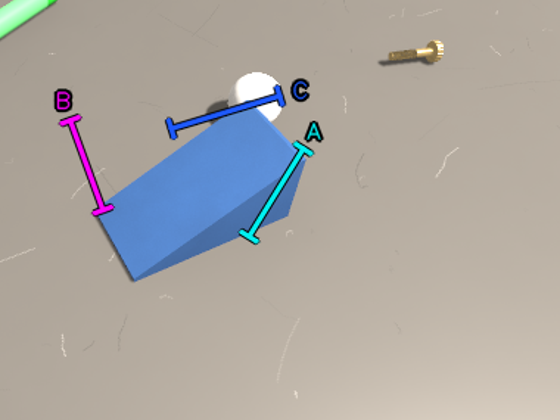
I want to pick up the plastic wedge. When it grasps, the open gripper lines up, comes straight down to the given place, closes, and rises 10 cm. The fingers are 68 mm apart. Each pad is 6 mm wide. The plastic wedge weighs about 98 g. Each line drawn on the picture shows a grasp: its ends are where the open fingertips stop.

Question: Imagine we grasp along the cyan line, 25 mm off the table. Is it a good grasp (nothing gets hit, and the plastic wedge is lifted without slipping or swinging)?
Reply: No.
